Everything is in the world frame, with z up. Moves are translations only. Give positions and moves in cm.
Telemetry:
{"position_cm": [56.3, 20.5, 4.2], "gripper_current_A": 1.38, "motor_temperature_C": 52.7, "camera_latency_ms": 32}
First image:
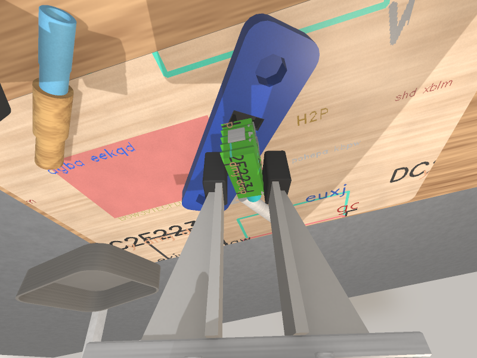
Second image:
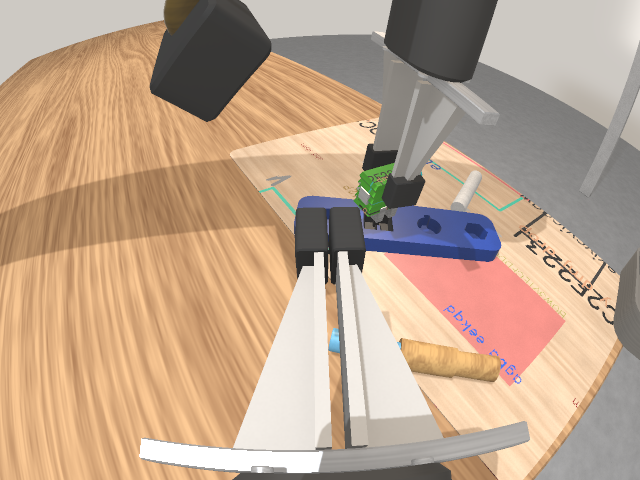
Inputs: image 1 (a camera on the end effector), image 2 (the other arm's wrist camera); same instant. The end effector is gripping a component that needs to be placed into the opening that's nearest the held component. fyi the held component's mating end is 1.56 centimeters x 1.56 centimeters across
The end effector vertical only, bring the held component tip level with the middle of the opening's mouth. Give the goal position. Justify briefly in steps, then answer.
Now at [56.3, 20.5, 4.2]
Move by [0.0, 0.0, -0.9]
x: 56.3 + 0.0 = 56.3
y: 20.5 + 0.0 = 20.5
z: 4.2 - 0.9 = 3.3
So: [56.3, 20.5, 3.3]
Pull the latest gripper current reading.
1.38 A
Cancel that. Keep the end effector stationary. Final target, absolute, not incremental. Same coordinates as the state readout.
[56.3, 20.5, 4.2]
